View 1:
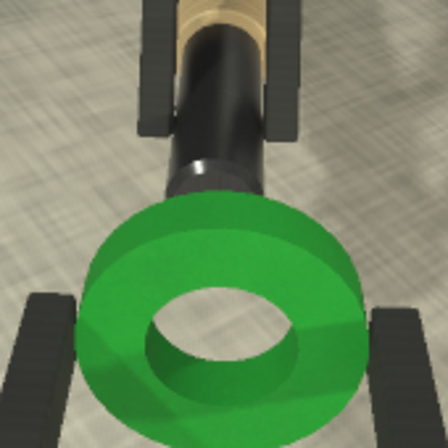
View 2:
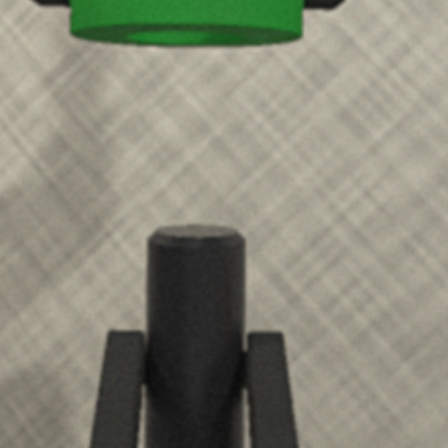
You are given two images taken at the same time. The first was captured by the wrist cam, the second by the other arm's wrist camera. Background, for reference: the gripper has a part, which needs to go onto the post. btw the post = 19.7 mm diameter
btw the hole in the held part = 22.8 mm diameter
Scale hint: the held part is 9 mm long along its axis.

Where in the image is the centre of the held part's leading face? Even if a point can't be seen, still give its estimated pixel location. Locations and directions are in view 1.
(222, 305)

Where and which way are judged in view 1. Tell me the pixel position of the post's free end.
(214, 206)

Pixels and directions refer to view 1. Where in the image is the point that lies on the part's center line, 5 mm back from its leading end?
(221, 329)

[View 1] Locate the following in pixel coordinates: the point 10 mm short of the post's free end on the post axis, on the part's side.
(212, 240)

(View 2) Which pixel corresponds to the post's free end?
(196, 230)

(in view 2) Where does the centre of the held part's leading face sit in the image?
(186, 38)

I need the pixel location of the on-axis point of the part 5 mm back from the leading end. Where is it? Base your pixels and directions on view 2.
(187, 11)

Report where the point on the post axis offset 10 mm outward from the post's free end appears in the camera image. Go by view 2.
(197, 179)

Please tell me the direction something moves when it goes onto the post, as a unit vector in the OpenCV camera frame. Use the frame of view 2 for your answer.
[-0.01, 1.00, -0.07]

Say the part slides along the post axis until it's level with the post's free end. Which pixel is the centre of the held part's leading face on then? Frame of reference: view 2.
(184, 237)

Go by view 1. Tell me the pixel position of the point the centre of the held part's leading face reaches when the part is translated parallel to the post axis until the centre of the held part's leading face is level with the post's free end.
(227, 166)

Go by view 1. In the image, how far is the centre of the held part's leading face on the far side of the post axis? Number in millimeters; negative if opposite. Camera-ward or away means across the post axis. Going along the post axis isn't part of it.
-9.4
